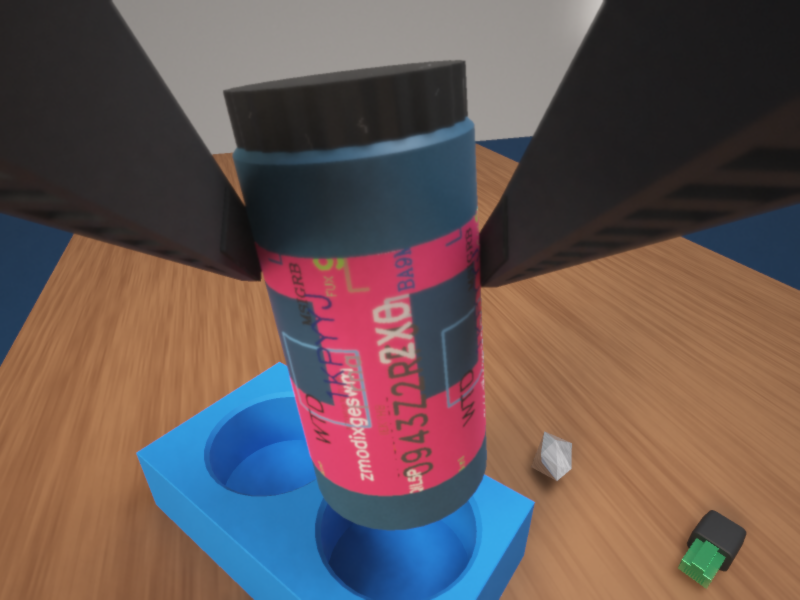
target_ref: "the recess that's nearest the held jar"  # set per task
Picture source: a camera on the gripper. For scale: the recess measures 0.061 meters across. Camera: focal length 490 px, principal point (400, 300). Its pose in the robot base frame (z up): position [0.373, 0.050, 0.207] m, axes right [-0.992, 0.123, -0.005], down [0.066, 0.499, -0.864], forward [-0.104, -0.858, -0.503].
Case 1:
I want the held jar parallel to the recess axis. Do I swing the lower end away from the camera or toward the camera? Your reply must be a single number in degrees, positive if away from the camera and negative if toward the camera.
+3
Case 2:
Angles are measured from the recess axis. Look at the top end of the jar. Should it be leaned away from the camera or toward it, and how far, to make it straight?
Toward the camera, 3 degrees
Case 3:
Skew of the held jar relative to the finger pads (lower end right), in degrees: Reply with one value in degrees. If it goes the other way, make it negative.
+8
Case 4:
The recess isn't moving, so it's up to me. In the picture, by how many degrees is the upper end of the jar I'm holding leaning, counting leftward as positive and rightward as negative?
6°
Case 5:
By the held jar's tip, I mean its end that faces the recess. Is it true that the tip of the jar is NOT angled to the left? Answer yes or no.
yes
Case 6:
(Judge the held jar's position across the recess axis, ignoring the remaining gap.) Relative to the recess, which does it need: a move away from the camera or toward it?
away
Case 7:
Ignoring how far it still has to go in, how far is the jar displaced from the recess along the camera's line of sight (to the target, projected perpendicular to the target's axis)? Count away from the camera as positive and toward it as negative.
-1.4 mm
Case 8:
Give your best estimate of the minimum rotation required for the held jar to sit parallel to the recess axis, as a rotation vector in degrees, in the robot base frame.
[-4, -6, 0]
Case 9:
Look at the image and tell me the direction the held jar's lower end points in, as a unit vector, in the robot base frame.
[-0.10, 0.06, -0.99]
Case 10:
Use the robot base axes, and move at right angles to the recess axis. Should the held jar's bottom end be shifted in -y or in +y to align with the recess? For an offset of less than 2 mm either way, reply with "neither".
neither
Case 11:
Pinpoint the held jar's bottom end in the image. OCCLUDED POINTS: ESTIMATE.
(401, 459)
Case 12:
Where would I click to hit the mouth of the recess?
(398, 519)
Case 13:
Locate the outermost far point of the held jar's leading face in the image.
(401, 408)
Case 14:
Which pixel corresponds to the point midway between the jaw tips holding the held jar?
(370, 258)
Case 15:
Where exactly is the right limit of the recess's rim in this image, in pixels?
(476, 518)
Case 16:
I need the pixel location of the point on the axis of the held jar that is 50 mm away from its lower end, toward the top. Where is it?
(383, 340)
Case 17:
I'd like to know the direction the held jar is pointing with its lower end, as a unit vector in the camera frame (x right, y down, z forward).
[0.11, 0.88, 0.46]
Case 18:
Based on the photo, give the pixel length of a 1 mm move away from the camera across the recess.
2.3
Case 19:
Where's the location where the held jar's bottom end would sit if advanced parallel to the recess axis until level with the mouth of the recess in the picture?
(401, 522)
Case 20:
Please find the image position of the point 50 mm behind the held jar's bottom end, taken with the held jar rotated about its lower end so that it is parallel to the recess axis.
(400, 344)
